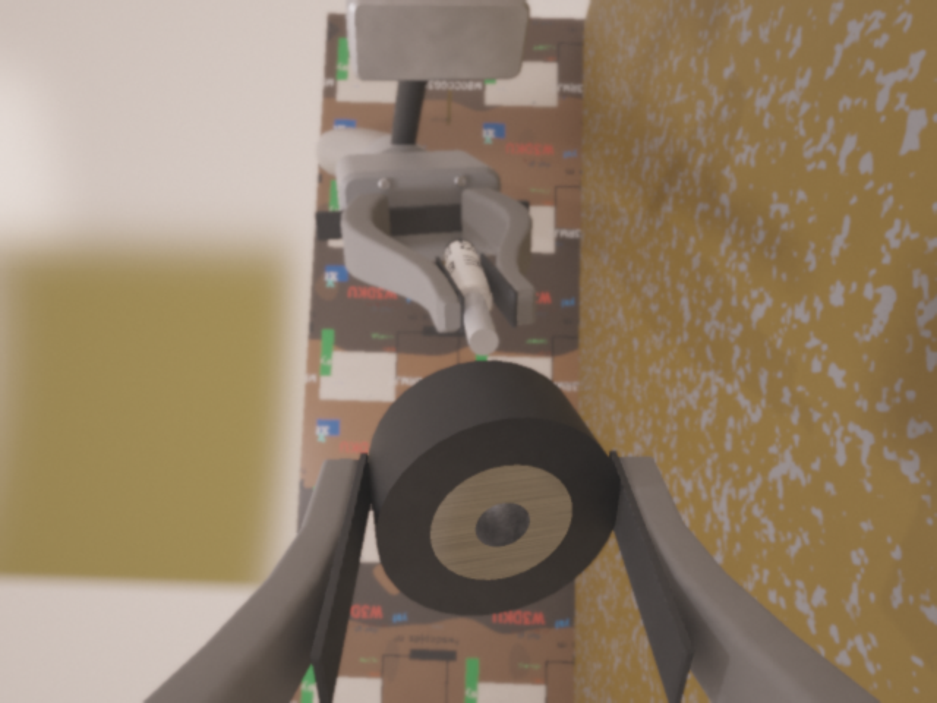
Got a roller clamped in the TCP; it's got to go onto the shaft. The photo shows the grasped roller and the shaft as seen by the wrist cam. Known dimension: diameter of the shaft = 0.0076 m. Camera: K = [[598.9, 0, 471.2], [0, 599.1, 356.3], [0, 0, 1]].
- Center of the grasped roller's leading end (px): [475, 453]
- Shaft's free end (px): [483, 342]
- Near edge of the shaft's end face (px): [480, 329]
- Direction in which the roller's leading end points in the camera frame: [-0.21, -0.44, 0.87]
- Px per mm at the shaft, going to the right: 3.9
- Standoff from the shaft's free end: 4.55 cm
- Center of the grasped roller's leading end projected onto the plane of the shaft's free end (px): [457, 350]
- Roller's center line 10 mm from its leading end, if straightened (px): [481, 486]
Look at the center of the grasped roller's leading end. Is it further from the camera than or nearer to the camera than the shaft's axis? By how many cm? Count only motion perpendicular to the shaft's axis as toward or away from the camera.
0.07 cm further
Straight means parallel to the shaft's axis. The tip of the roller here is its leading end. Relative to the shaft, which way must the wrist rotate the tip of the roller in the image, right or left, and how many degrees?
Right, 7 degrees
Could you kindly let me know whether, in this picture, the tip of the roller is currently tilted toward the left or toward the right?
The tip is tilted toward the left.
